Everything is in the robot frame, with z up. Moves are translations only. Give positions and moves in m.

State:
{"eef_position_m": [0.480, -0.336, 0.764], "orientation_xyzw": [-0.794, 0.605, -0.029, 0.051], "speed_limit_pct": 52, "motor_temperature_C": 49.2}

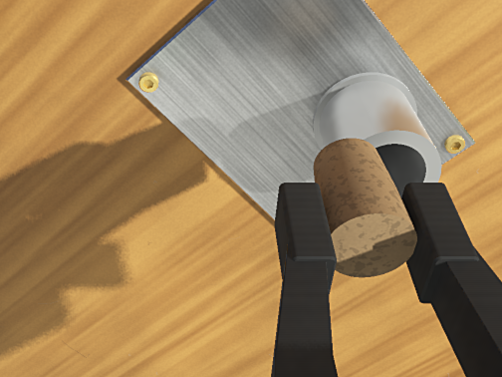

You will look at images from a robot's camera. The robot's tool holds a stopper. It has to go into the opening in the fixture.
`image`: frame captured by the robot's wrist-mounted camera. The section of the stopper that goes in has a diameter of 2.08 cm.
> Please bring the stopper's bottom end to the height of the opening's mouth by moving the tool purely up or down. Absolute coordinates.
[0.480, -0.336, 0.756]
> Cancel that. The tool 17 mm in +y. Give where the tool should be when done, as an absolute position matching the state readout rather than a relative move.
[0.480, -0.319, 0.764]
